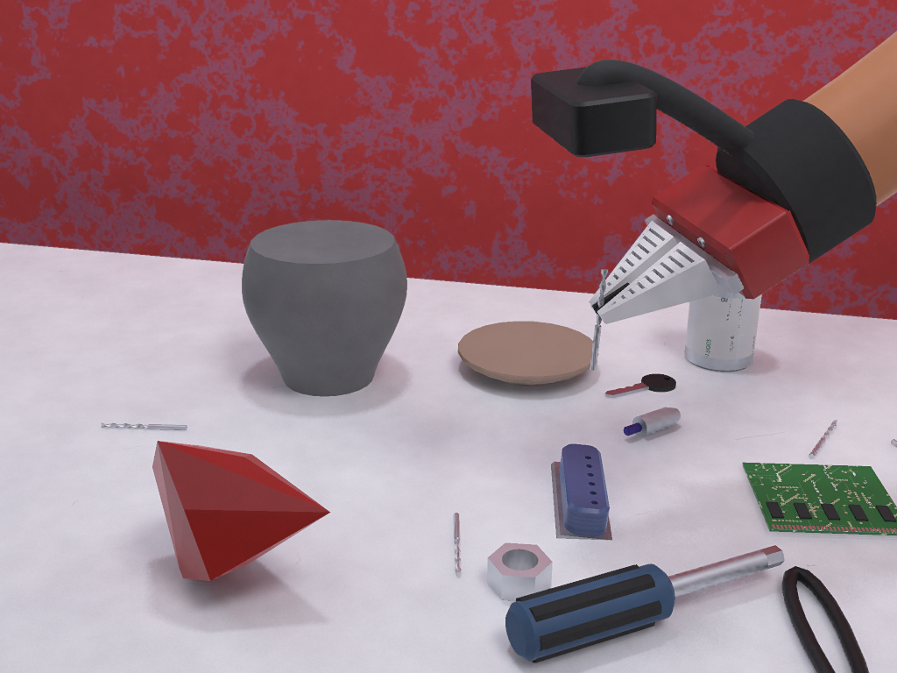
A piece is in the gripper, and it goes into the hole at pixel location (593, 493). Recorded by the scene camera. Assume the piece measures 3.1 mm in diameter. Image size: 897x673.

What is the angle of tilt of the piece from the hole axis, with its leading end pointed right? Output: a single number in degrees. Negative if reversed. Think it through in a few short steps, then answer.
Leading end at [593, 369]
50 mm back along its center line: [604, 271]
If it were straight, that would be at [607, 272]
The difference has a component of 2.8 px left
At about 2.16 px/mm, that's 2.8 / 2.16 = 1.3 mm
Its back end leans asin(1.3 / 50) = 1° that way, so its leading end points right
Answer: 1
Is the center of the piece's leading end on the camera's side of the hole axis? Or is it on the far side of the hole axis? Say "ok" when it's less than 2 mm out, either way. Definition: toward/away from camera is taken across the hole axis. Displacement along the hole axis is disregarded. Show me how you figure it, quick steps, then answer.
Leading end at [593, 369], hole at [593, 493]
Gap along the axis ≈ 65.5 mm
Pushed straight in, it lands at [576, 485]
Its miss has a component of 4.6 px away from the camera
Scale that way ≈ 1.0 px/mm
Offset = 4.6 / 1.0 = 4.6 mm
Answer: far side
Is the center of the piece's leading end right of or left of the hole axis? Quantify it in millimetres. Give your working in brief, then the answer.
Leading end at [593, 369], hole at [593, 493]
Gap along the axis ≈ 65.5 mm
Pushed straight in, it lands at [576, 485]
Its miss has a component of 17.8 px left
Scale that way ≈ 1.99 px/mm
Offset = 17.8 / 1.99 = 8.9 mm
Answer: left, 8.9 mm
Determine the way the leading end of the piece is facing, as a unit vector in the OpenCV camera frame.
[-0.05, 0.92, 0.39]
